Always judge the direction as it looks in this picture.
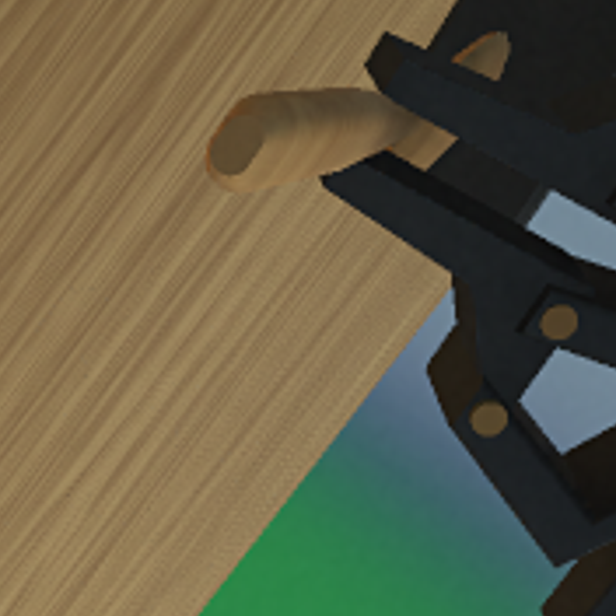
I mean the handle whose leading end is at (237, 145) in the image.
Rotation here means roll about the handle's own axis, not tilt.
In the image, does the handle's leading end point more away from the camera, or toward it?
toward
